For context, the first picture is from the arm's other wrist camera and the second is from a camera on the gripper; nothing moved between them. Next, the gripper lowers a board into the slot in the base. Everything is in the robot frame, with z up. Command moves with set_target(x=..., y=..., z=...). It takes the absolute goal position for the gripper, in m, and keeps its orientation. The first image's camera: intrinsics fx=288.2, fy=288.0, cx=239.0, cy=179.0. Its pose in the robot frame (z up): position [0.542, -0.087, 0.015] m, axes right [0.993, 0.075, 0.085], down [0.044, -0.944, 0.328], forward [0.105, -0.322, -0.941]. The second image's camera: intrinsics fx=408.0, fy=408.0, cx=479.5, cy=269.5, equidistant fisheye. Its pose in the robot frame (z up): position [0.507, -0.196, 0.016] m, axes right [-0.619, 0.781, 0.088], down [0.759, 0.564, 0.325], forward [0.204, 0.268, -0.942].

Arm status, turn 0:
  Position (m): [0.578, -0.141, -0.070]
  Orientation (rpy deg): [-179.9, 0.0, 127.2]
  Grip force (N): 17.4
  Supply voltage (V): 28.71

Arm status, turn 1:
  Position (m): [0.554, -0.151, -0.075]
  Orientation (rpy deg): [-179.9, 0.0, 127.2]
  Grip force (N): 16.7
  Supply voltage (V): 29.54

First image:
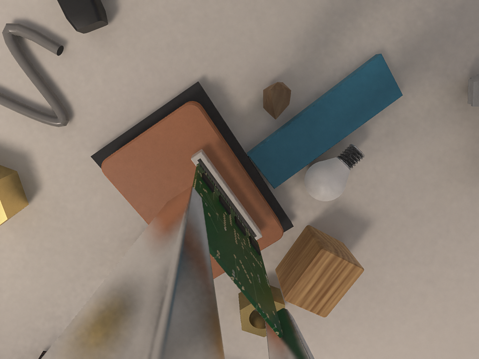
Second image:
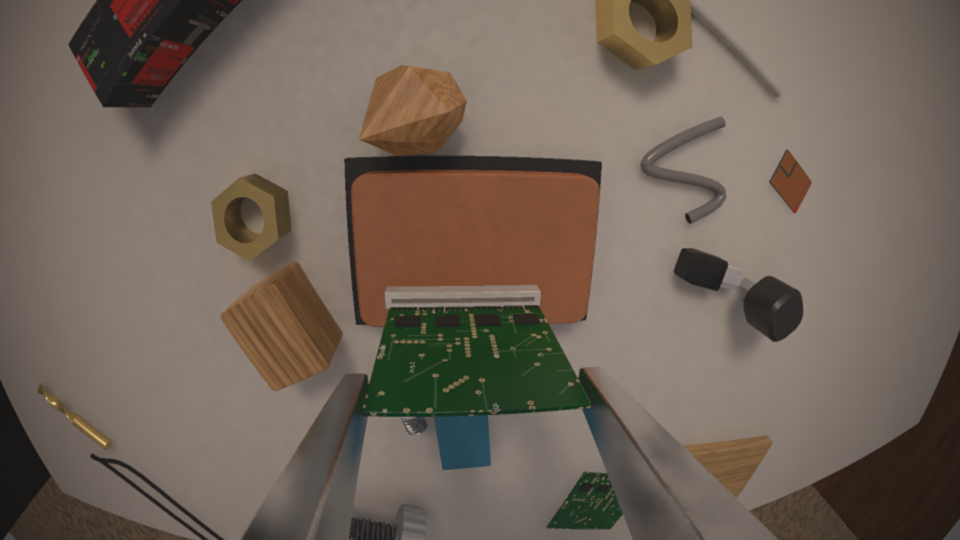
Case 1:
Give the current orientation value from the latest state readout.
[-179.9, 0.0, 127.2]

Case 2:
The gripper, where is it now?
[0.554, -0.151, -0.075]

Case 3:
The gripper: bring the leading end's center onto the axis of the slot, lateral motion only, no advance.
set_target(x=0.554, y=-0.151, z=-0.075)

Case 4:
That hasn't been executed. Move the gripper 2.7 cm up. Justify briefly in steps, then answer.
Now at [0.554, -0.151, -0.075]
Move by [0.000, 0.000, 0.027]
x: 0.554 + 0.000 = 0.554
y: -0.151 + 0.000 = -0.151
z: -0.075 + 0.027 = -0.048
Answer: set_target(x=0.554, y=-0.151, z=-0.048)

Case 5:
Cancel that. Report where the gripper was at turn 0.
[0.578, -0.141, -0.070]
